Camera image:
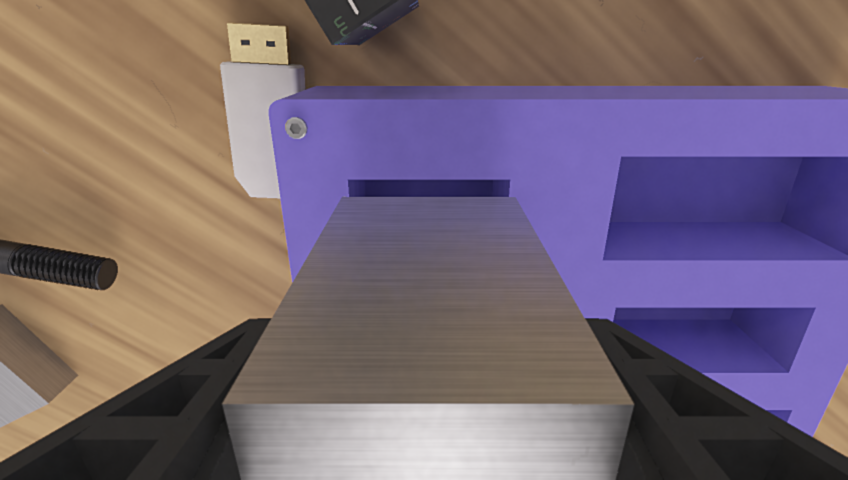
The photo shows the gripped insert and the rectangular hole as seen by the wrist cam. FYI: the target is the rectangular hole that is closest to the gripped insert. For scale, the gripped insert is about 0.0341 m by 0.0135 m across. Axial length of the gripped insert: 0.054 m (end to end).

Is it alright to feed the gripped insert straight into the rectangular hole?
Yes. It's lined up and straight, so push it straight in.
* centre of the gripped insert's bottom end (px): (428, 228)
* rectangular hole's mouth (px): (429, 211)
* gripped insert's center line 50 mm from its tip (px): (428, 428)
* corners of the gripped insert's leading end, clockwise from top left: (341, 196), (515, 196), (510, 258), (346, 258)
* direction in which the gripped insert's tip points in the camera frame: [0.00, -0.40, 0.92]
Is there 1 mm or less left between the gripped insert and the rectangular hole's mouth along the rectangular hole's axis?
no
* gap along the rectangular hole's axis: 9.4 mm
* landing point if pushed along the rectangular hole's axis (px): (428, 212)
